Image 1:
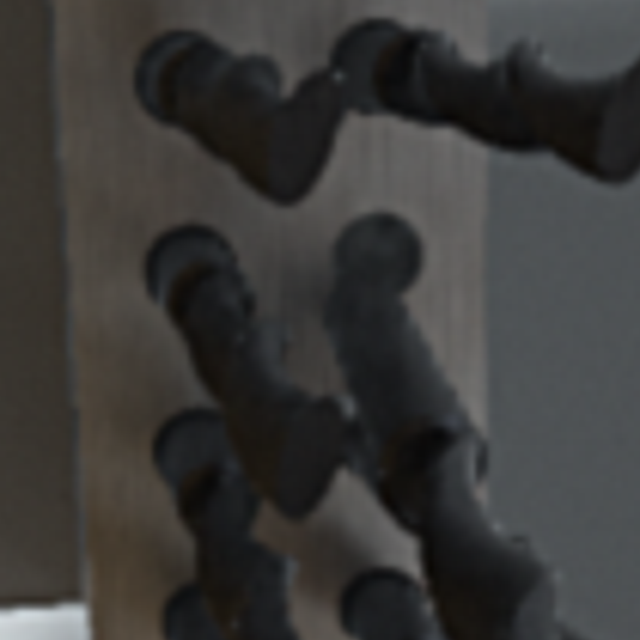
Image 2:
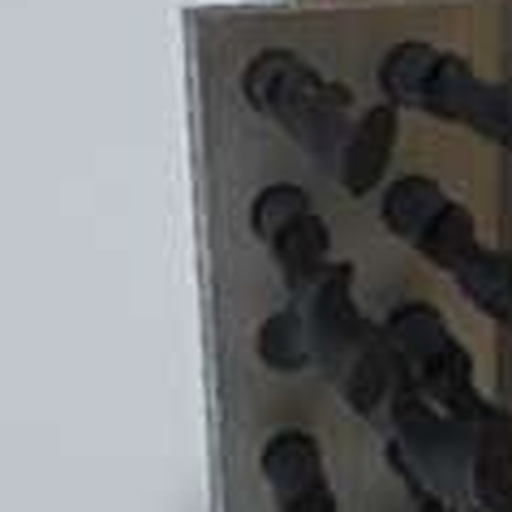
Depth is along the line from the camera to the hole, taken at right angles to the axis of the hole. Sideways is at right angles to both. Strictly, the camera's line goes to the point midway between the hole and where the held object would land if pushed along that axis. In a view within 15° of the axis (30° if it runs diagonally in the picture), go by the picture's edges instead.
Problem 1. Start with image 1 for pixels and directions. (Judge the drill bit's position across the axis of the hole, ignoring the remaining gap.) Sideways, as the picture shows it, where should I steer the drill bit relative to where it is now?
Further right
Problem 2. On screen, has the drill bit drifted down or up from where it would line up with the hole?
Down
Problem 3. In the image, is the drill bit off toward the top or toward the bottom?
Bottom
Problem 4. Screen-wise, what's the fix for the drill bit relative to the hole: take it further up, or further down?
Take it further up on the screen.
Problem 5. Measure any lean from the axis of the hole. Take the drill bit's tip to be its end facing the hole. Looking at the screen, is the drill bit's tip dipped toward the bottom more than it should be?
No
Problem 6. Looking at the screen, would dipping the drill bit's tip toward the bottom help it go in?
Yes
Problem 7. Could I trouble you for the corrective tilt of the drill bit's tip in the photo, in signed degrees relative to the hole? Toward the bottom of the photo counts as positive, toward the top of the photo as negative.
+6°
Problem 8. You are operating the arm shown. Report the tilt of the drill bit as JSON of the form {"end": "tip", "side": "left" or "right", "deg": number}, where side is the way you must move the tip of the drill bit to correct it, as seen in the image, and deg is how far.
{"end": "tip", "side": "left", "deg": 5}
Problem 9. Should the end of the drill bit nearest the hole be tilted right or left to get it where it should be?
left
